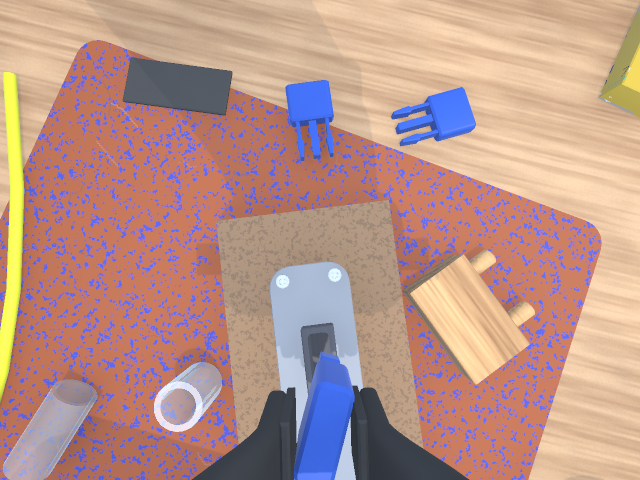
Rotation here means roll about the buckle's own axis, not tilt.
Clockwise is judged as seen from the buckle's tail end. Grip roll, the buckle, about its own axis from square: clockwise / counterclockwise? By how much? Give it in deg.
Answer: clockwise, 17°
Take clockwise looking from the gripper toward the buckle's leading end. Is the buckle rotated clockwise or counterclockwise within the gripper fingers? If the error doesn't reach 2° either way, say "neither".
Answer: clockwise
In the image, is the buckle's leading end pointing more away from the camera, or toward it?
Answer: away
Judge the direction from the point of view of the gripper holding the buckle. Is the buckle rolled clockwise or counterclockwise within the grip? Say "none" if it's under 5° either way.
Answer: clockwise
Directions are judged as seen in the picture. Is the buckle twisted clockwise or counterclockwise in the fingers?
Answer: clockwise
